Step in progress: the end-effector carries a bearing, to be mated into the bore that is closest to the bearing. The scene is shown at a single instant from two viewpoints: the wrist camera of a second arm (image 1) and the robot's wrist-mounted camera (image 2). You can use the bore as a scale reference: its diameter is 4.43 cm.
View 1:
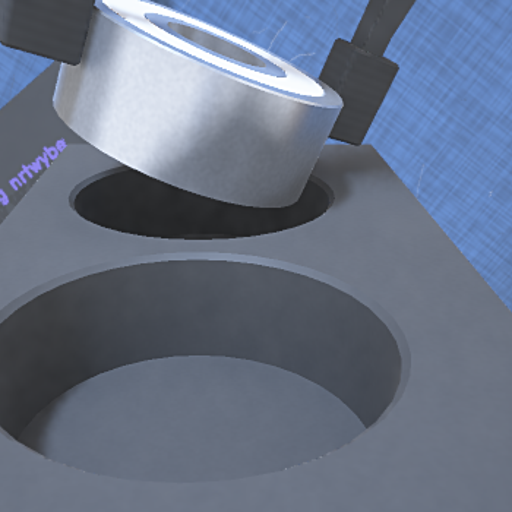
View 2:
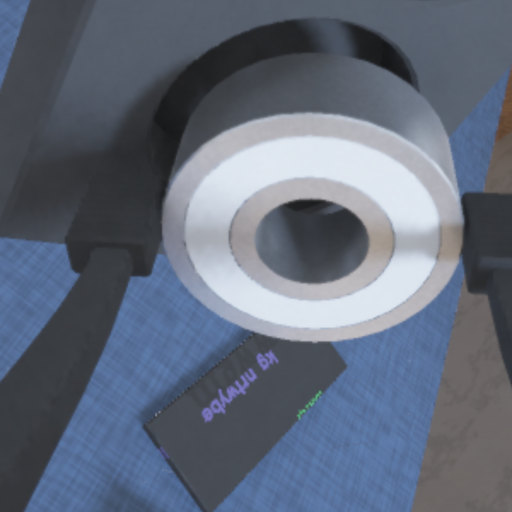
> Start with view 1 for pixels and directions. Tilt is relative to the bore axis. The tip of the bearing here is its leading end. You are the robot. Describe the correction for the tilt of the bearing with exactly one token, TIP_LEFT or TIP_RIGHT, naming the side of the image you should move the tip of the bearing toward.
TIP_RIGHT
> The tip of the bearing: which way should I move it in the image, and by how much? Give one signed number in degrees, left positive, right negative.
-21°
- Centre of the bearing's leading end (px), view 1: (182, 143)
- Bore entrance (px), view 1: (202, 191)
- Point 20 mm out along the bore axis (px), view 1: (200, 67)
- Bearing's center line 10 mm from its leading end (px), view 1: (203, 84)
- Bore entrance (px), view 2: (288, 133)
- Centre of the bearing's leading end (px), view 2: (315, 175)
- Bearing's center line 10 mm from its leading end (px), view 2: (313, 215)
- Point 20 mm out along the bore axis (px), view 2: (321, 228)
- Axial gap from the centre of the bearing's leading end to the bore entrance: 8 mm
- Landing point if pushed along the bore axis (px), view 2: (302, 139)
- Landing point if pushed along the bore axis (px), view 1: (184, 190)
